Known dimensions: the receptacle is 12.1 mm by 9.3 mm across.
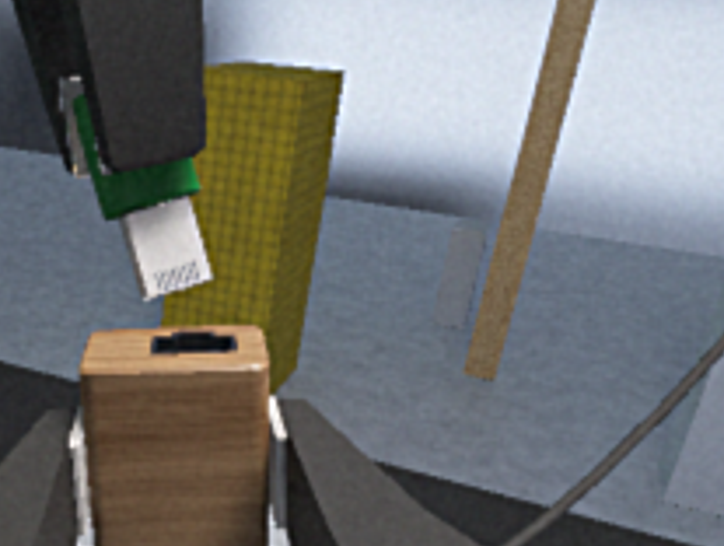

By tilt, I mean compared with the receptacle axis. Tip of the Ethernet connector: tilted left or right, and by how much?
Right by 14°
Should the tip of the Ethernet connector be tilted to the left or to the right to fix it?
The tip should be tilted to the left.
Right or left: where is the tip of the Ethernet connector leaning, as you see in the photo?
right
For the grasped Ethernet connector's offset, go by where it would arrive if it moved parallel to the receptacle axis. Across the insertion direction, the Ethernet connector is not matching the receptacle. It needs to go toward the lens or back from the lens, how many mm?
Toward the lens, 13.9 mm.
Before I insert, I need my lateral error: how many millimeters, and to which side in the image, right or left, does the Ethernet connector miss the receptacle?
2.5 mm, left
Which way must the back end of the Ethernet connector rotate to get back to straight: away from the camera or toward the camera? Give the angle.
Toward the camera, 14°
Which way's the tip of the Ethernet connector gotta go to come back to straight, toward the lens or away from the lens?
Away
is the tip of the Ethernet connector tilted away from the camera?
no
